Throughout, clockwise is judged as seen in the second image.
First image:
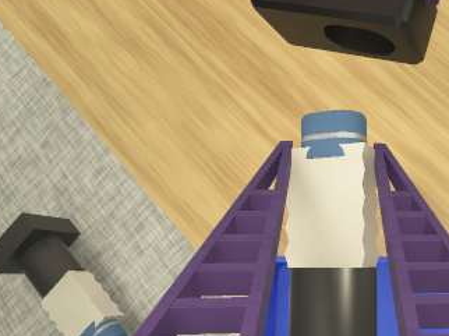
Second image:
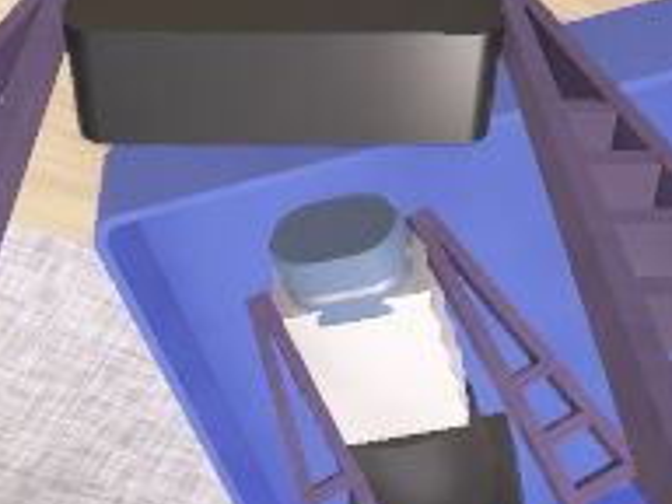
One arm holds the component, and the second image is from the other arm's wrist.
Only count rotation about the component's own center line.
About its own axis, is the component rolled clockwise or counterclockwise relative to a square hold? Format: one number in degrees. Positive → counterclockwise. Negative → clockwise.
-23

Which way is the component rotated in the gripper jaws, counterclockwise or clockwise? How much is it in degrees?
clockwise, 23°
